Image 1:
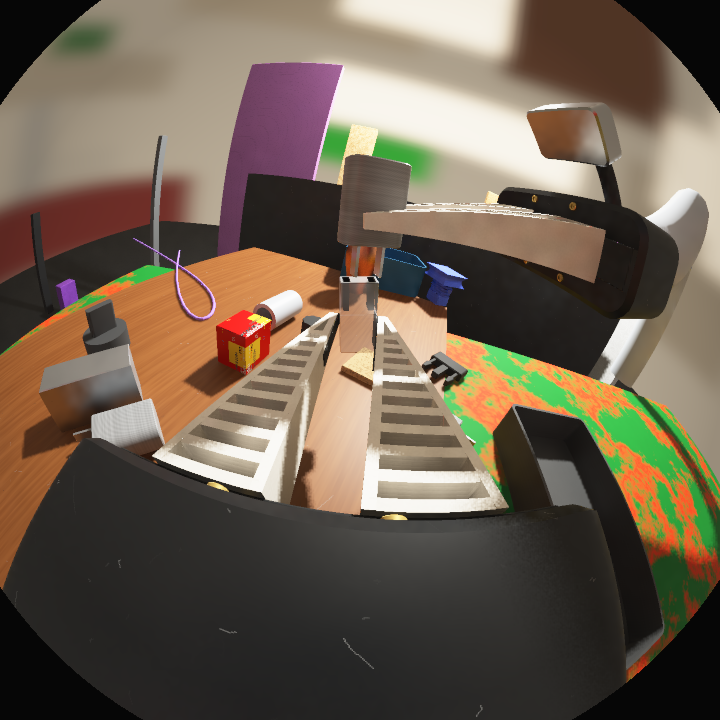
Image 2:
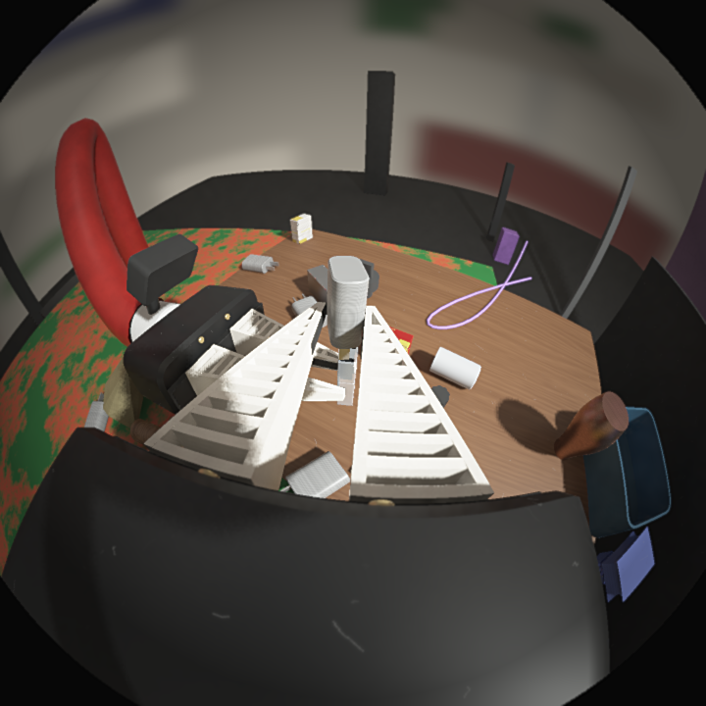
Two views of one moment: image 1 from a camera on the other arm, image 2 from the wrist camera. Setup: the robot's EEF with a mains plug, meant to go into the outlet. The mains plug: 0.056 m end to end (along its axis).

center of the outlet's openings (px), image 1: (358, 279)
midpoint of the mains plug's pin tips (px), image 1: (365, 275)
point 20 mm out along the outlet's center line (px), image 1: (359, 240)
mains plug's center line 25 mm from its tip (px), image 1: (371, 225)
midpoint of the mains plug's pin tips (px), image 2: (342, 351)
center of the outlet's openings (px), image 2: (348, 353)
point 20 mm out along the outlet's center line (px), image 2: (350, 326)
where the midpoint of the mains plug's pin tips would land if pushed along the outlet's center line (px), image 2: (341, 355)
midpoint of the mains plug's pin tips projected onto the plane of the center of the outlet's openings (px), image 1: (365, 281)
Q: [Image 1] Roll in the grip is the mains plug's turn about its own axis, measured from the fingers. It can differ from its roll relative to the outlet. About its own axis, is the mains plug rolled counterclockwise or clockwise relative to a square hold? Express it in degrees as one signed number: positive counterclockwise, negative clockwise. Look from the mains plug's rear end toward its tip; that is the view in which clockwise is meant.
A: 15
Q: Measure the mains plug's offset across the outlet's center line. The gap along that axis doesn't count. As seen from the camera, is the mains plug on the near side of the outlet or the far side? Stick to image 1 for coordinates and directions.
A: near
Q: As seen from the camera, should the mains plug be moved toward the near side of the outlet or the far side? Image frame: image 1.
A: far
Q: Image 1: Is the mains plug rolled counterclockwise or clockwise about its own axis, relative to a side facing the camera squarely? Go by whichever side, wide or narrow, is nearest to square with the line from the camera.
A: counterclockwise
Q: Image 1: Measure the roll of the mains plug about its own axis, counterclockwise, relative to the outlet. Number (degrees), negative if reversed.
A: 15
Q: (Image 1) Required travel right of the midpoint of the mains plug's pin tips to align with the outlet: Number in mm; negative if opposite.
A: -3
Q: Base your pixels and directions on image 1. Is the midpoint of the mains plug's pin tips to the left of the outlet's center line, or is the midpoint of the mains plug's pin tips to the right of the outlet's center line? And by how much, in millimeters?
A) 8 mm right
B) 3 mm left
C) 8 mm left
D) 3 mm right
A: D
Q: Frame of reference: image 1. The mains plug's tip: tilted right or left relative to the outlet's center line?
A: left
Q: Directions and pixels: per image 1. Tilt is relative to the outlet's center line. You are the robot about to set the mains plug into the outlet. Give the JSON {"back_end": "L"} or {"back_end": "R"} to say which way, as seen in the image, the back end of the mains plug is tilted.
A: {"back_end": "R"}
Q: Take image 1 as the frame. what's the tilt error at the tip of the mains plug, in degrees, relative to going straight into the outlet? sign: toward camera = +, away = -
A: +2°
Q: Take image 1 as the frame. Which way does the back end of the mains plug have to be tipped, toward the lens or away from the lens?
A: Toward the lens
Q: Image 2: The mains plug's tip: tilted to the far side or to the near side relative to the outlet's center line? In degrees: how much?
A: 4 degrees to the far side
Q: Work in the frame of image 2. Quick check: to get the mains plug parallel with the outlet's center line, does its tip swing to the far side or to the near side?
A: near side
